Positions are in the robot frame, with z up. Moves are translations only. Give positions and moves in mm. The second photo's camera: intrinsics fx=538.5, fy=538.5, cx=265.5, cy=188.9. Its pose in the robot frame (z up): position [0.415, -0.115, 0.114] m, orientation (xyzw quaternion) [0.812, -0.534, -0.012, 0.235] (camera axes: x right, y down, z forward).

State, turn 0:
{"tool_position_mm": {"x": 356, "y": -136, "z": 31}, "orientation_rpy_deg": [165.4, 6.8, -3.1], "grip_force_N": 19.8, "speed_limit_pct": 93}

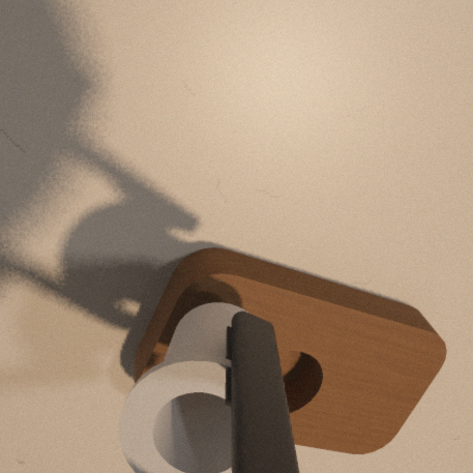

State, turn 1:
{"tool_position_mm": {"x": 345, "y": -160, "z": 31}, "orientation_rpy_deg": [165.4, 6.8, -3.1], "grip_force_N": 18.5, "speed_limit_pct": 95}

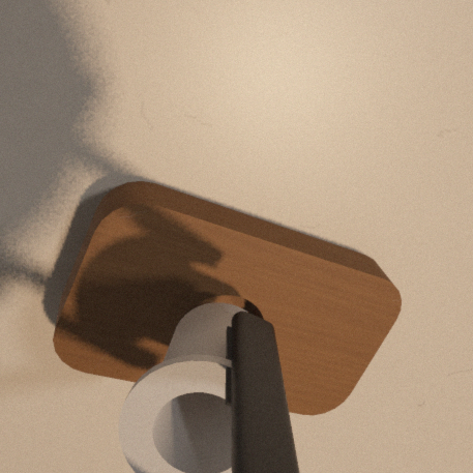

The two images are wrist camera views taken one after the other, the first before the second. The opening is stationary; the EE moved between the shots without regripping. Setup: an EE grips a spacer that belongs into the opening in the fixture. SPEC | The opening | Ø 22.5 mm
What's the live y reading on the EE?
-160 mm
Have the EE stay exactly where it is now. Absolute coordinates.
{"x": 345, "y": -160, "z": 31}
